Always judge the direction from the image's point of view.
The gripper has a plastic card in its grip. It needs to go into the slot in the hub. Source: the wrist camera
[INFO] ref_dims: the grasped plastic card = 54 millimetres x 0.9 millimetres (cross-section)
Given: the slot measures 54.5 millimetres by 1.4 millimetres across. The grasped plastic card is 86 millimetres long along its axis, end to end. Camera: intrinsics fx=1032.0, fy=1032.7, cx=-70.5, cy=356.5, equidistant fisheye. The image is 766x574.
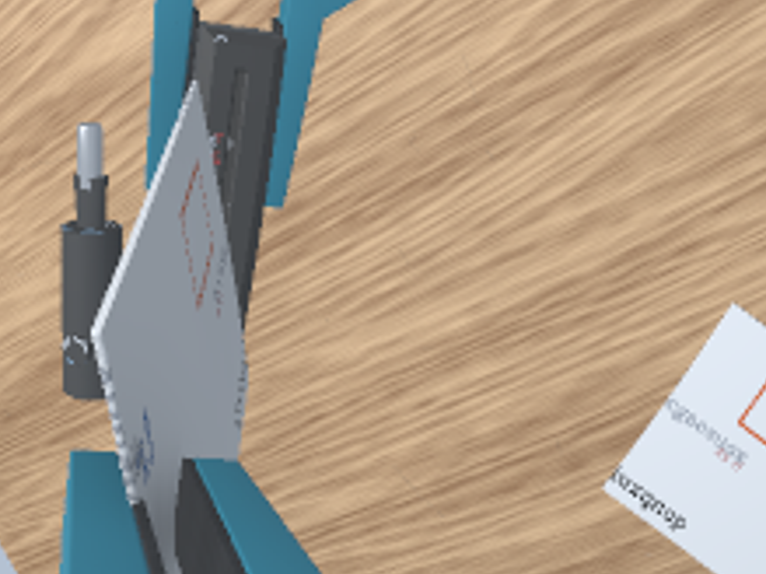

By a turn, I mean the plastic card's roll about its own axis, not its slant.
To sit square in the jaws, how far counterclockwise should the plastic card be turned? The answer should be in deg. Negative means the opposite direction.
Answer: -18
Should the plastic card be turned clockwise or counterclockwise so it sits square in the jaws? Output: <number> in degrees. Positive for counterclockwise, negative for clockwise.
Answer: -18
